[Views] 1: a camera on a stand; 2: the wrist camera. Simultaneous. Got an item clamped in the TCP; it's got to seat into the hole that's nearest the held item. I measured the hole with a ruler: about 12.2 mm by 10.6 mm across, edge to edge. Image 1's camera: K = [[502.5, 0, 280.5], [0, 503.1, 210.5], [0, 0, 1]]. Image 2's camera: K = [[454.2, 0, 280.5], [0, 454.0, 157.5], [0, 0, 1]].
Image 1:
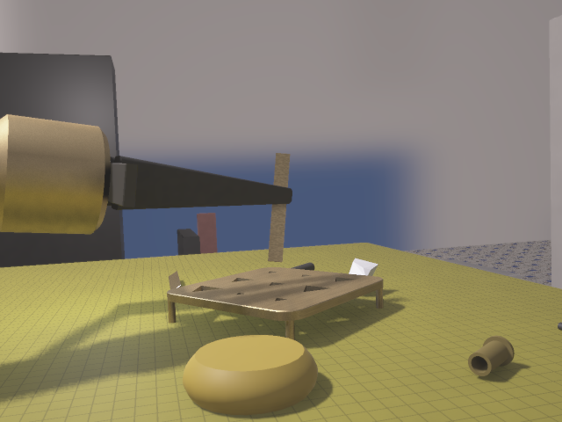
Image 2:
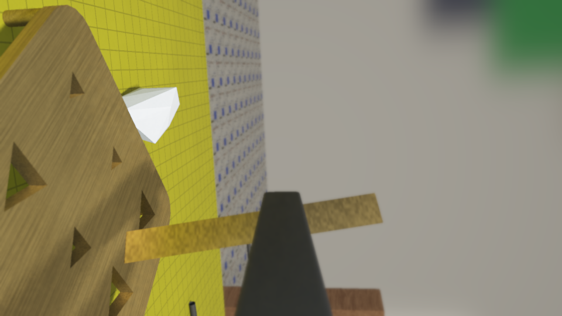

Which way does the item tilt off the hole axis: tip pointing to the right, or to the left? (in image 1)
left
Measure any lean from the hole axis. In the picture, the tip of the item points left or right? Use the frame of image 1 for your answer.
left
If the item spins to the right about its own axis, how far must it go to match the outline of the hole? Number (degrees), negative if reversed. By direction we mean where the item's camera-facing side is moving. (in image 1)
21
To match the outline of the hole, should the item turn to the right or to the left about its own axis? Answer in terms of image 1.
right
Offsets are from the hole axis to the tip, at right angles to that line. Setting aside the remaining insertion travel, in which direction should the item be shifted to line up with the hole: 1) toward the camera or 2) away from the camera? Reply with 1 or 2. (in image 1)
2
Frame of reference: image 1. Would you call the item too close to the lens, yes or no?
Yes
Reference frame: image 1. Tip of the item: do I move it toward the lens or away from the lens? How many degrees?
Away from the lens, 8°
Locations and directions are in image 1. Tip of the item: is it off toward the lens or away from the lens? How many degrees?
Toward the lens, 8°
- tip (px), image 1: (275, 261)
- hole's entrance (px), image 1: (275, 283)
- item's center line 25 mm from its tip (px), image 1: (277, 225)
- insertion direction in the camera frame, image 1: [0.04, 1.00, 0.05]
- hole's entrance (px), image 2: (78, 247)
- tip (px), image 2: (128, 251)
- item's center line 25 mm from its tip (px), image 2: (211, 238)
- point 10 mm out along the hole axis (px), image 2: (110, 247)
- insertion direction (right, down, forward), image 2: [-0.99, 0.02, 0.12]
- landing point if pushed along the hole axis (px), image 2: (79, 250)
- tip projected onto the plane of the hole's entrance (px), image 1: (275, 284)
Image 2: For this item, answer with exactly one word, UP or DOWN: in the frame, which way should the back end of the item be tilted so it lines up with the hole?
DOWN
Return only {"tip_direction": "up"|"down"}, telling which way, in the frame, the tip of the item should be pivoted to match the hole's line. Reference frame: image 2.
{"tip_direction": "up"}
